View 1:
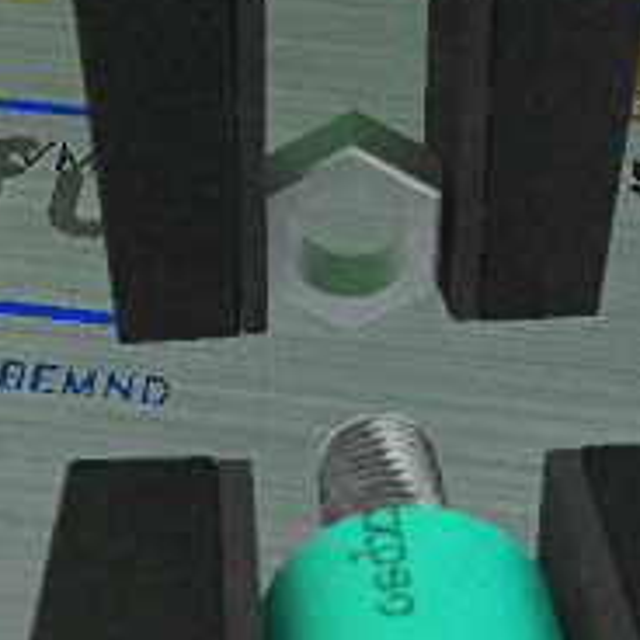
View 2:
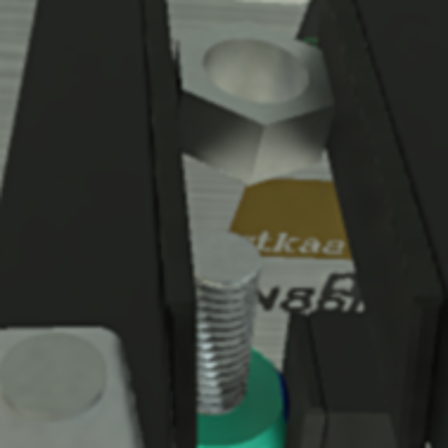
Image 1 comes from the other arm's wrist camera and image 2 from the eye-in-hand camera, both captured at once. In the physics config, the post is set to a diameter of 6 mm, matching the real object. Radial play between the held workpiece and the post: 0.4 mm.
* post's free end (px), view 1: (376, 460)
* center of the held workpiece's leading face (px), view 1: (350, 242)
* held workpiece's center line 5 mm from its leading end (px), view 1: (352, 202)
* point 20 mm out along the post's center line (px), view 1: (347, 281)
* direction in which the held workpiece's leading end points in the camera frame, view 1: [-0.12, 0.57, -0.81]
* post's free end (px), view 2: (221, 255)
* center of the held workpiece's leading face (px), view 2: (240, 131)
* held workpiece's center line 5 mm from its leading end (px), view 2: (255, 70)
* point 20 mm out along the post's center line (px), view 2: (244, 30)
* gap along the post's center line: 15 mm
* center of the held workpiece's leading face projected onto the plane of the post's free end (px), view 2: (223, 301)
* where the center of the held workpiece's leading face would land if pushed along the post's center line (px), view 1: (372, 376)
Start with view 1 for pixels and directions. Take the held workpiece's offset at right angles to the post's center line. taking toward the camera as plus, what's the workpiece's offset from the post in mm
+5 mm
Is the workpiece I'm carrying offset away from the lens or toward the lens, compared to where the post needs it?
It's offset toward the lens.
